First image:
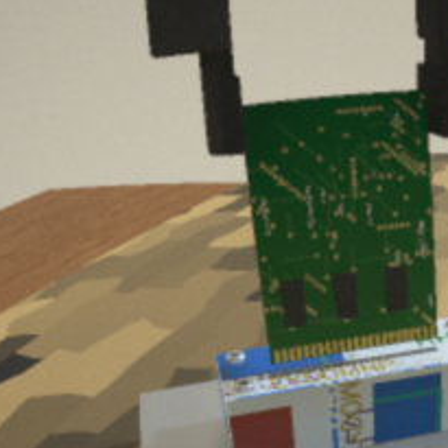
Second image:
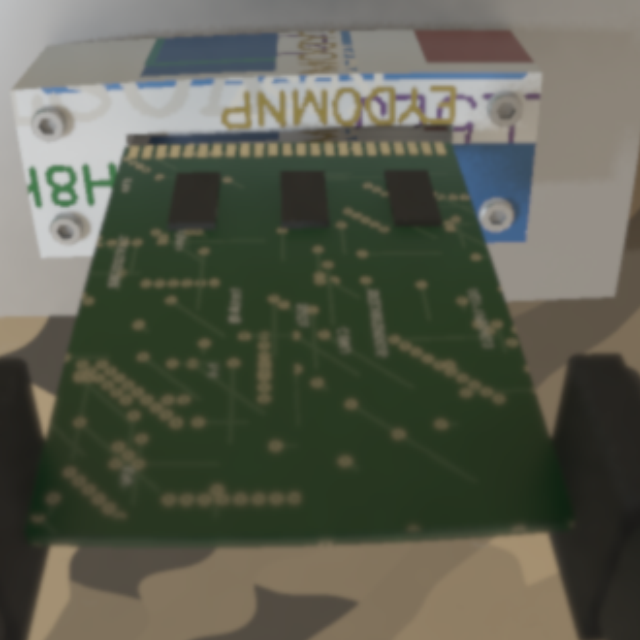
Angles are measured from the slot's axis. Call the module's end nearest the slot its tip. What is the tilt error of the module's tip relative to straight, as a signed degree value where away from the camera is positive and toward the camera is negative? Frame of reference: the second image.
-4°
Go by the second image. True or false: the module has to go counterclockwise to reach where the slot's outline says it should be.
True.
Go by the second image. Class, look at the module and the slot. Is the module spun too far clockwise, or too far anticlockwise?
clockwise
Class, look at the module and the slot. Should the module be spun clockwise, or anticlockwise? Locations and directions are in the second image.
anticlockwise
